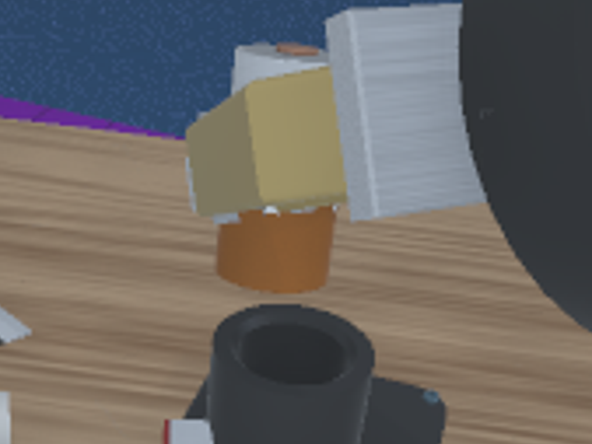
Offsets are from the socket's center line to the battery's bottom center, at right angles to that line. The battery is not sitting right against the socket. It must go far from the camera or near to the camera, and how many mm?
Far from the camera, by 4 mm.
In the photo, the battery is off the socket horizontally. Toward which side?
The left side
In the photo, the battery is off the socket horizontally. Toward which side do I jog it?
The right side
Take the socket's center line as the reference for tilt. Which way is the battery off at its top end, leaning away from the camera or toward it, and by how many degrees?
Away from the camera, 11°
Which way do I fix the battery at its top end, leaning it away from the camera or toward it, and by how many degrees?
Toward the camera, 11°
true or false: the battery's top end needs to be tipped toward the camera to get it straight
true
